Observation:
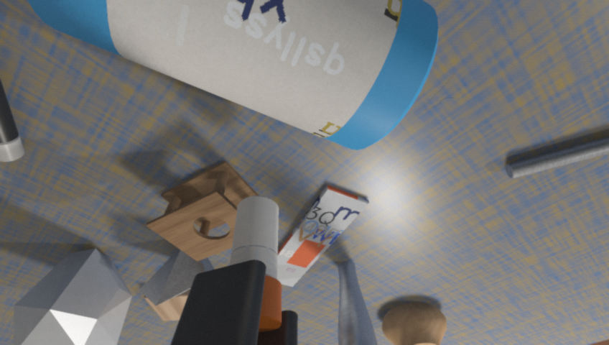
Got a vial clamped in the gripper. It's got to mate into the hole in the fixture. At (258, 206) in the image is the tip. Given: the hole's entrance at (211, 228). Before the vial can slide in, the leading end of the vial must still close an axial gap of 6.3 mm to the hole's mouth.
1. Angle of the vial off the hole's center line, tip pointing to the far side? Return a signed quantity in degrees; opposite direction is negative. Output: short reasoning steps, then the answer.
Tip at (258, 206)
20 mm back along its center line: (254, 252)
If it were straight, that would be at (252, 248)
The difference has a component of 4.3 px to the far side
At about 1.69 px/mm, that's 4.3 / 1.69 = 2.5 mm
Its rear end leans asin(2.5 / 20) = 7° that way, so its tip points to the near side
So: -7

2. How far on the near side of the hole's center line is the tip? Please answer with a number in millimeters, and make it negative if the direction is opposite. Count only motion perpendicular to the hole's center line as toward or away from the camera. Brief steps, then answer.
Tip at (258, 206), hole at (211, 228)
Gap along the axis ≈ 6.3 mm
Pushed straight in, it lands at (259, 195)
Its miss has a component of 40.4 px to the near side
Scale that way ≈ 1.51 px/mm
Offset = 40.4 / 1.51 = 26.8 mm
So: 26.8

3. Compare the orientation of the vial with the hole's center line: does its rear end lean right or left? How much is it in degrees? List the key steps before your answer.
Tip at (258, 206)
20 mm back along its center line: (254, 252)
If it were straight, that would be at (252, 248)
The difference has a component of 3.2 px right
At about 2.8 px/mm, that's 3.2 / 2.8 = 1.1 mm
Its rear end leans asin(1.1 / 20) = 3° that way, so its tip points left
So: 3° right
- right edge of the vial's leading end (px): (276, 209)
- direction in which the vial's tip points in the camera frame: [-0.04, -0.74, 0.67]
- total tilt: 8°
